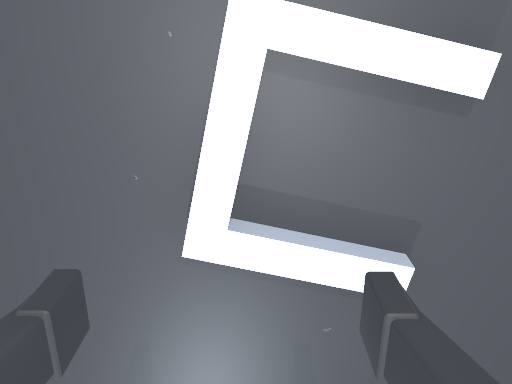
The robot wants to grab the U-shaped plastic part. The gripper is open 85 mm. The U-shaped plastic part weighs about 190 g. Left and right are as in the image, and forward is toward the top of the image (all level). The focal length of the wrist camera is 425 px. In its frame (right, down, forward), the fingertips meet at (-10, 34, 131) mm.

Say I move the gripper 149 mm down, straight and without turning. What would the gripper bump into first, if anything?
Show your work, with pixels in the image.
Path of the gripper's tip: (223, 301) to (241, 163)
Height above the table: 158 mm to 9 mm
Nothing is in the way.
Answer: Nothing
